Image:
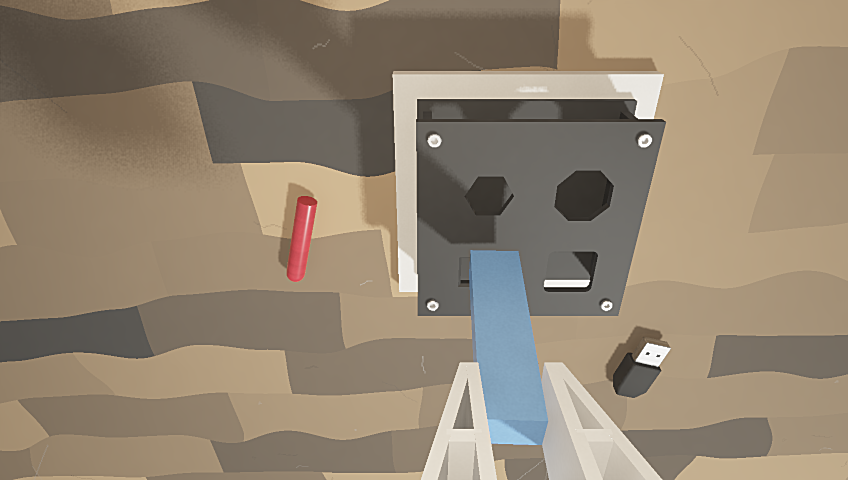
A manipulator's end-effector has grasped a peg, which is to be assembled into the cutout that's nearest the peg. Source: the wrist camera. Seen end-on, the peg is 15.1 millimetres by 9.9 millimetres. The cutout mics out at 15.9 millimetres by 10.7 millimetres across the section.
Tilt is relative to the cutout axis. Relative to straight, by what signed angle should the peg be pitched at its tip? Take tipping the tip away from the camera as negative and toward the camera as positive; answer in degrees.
-7°
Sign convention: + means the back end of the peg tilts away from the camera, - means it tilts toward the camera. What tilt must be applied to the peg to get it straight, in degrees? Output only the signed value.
-7
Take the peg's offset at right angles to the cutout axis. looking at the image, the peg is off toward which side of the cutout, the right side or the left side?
the right side
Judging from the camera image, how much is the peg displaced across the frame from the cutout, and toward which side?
3.7 mm toward the right
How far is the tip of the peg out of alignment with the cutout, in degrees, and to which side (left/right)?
4 degrees, right
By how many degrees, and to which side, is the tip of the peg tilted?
4° to the right
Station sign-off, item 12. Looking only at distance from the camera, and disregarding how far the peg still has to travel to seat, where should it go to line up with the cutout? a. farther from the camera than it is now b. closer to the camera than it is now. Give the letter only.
a
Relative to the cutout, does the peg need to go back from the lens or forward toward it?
Back from the lens, 9.4 mm.
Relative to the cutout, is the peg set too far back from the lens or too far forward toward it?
Too far forward toward the lens, 9.4 mm.
